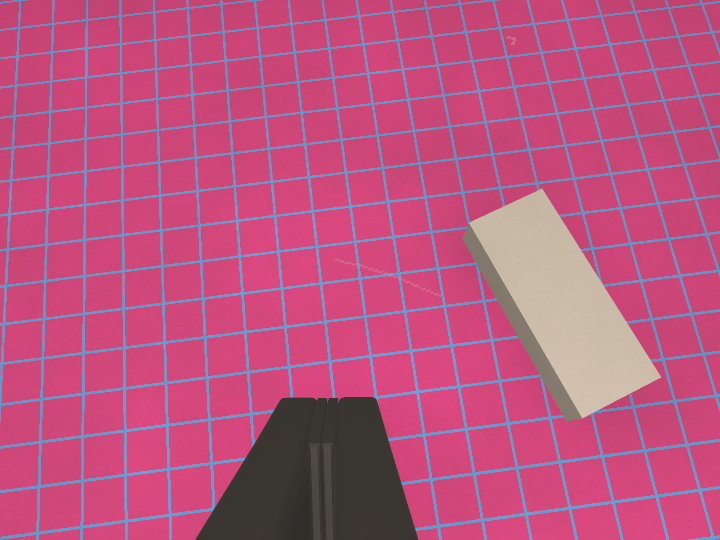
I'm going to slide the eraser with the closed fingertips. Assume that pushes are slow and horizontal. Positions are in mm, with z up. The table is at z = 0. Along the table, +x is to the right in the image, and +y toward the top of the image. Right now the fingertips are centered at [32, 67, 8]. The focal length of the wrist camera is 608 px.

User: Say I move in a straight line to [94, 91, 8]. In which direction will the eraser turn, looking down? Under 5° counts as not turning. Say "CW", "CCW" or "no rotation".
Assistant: CCW

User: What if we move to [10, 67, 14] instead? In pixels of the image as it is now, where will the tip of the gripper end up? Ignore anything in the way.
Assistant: [227, 444]
